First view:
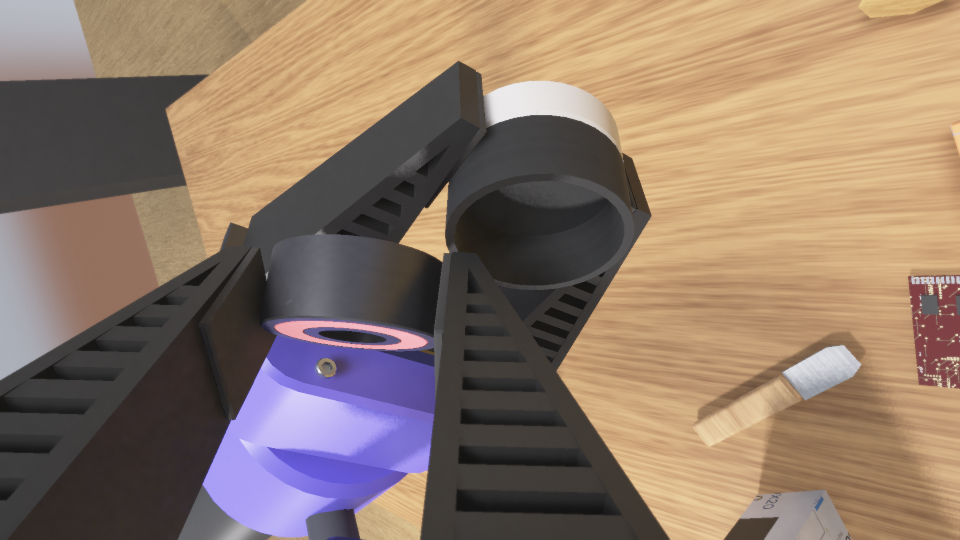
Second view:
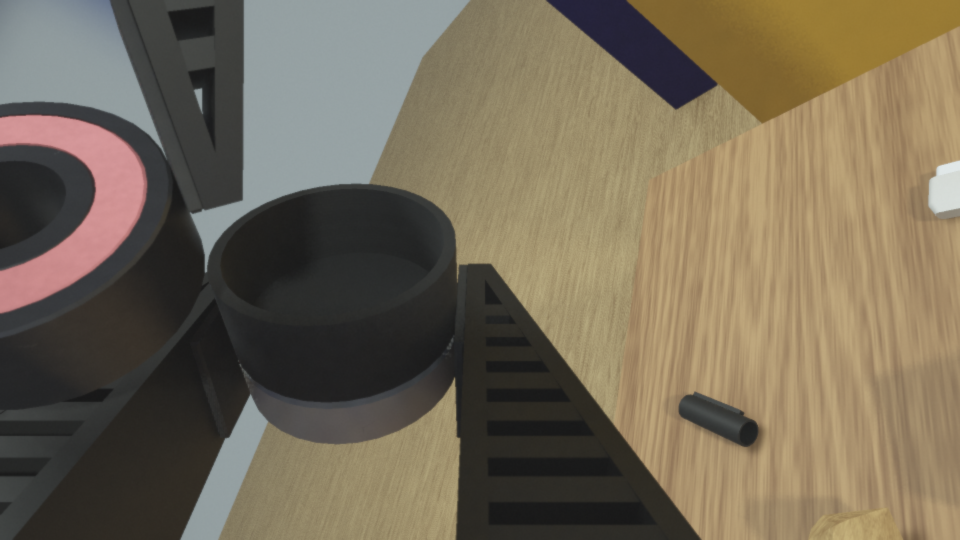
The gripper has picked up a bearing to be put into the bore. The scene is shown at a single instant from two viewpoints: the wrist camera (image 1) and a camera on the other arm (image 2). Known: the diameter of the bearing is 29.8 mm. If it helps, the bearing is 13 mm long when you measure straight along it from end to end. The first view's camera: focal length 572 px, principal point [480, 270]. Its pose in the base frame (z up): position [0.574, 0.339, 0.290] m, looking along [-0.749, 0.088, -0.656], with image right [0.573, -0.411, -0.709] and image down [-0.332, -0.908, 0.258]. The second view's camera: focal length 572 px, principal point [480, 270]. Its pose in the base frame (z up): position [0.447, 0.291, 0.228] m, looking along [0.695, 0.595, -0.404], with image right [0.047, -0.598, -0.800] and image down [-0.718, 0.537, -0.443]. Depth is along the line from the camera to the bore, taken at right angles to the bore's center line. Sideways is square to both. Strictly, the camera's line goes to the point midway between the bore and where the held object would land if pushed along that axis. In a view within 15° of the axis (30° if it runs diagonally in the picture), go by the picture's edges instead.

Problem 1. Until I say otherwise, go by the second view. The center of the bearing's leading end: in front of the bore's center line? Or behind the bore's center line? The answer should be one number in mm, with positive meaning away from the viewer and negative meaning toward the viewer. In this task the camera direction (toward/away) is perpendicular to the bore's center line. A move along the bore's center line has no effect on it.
-1.1
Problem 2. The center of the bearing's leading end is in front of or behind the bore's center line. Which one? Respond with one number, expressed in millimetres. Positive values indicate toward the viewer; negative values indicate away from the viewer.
1.1
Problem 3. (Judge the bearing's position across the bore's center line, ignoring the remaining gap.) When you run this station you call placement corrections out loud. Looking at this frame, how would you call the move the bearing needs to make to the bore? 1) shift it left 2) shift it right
2
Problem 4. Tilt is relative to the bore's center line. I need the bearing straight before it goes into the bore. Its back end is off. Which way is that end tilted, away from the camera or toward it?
Toward the camera.
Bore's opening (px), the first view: [538, 239]
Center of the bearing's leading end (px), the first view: [362, 264]
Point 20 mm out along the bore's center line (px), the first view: [543, 338]
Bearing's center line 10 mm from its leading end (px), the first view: [354, 320]
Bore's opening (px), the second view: [335, 242]
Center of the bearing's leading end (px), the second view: [60, 281]
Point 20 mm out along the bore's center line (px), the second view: [309, 104]
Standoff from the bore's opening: 6.3 mm
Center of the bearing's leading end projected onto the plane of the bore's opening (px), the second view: [84, 323]
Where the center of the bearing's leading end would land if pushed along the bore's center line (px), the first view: [367, 235]
